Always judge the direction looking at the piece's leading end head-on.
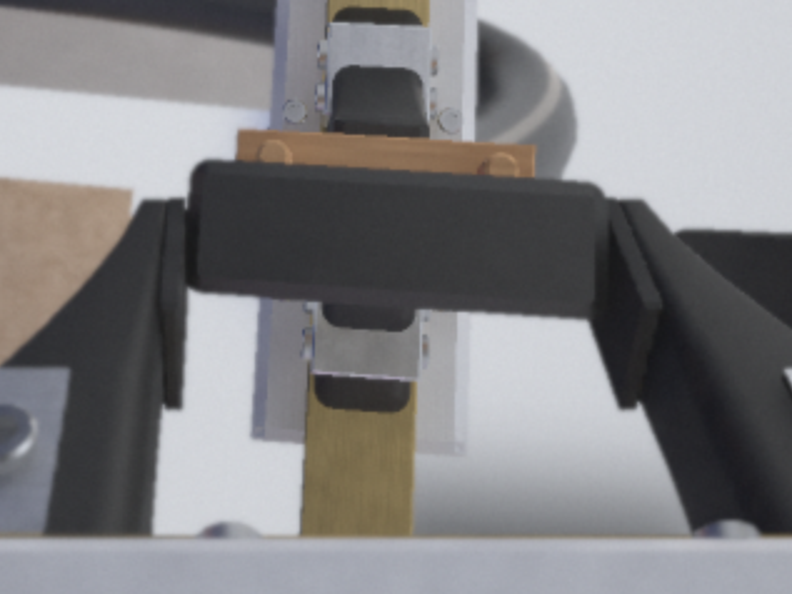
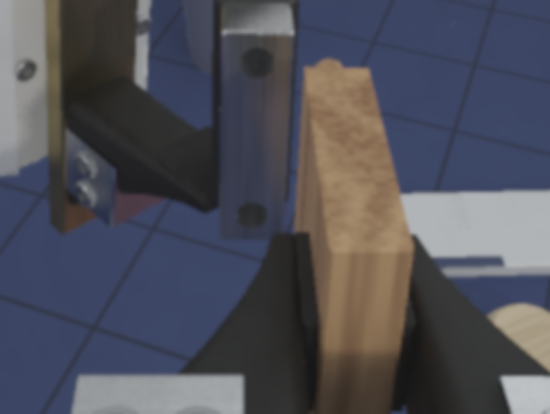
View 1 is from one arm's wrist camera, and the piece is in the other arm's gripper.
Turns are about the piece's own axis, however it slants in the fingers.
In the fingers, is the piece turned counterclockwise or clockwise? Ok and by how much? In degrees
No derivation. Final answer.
0.0 deg
